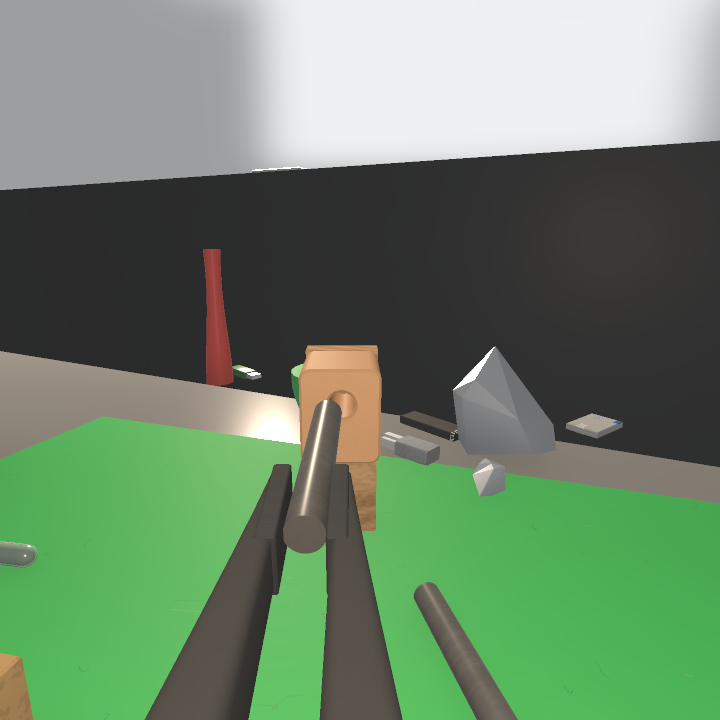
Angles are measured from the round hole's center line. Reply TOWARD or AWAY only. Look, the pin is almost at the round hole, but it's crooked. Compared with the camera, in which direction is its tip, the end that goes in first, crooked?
TOWARD
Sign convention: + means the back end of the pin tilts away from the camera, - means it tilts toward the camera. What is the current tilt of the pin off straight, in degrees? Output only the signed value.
+3
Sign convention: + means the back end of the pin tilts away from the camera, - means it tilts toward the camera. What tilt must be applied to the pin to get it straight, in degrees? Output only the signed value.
-3
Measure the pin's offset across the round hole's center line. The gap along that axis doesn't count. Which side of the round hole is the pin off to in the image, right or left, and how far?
Left, 5.2 mm
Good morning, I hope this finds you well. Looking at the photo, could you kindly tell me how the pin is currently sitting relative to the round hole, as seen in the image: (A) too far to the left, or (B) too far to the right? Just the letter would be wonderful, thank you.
A
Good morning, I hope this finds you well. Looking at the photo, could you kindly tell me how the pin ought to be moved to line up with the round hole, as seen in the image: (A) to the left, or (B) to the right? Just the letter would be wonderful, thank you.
B
